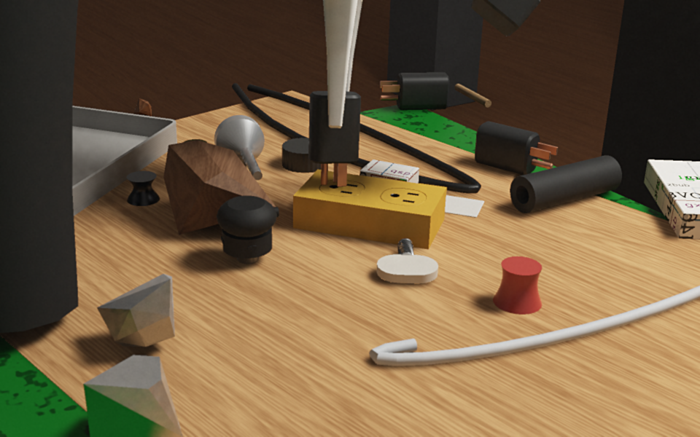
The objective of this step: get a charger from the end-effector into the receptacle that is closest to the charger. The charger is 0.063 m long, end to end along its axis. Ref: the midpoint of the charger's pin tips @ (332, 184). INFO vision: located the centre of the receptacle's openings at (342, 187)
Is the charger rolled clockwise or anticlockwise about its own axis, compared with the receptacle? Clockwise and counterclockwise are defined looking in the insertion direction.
Anticlockwise

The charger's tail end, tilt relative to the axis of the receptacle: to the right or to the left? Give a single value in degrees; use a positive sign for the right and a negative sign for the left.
1
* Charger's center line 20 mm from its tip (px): (333, 155)
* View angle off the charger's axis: 76°
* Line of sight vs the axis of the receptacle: 67°
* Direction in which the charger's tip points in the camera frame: [-0.04, 0.96, 0.27]
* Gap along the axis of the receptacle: 1.5 mm
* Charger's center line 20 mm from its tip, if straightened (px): (332, 157)
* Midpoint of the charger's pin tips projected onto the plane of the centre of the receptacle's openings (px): (332, 186)
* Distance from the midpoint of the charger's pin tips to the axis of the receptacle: 7.0 mm
